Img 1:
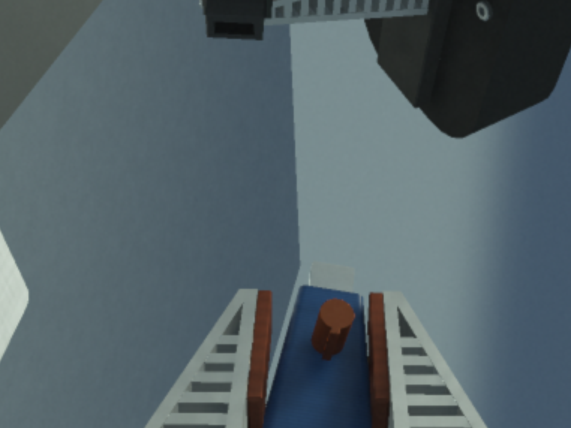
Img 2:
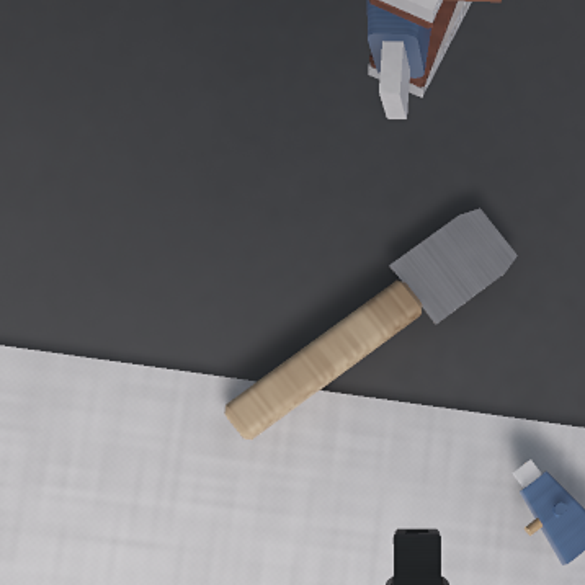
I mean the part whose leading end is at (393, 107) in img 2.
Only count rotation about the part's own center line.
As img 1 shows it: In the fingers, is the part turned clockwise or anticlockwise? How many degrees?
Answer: 9 degrees clockwise

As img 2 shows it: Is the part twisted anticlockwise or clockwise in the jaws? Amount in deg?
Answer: 9 degrees anticlockwise

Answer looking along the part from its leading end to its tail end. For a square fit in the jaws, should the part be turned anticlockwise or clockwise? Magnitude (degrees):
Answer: 9 degrees clockwise

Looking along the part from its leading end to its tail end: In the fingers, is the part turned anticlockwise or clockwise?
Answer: anticlockwise

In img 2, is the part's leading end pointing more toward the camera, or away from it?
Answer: toward
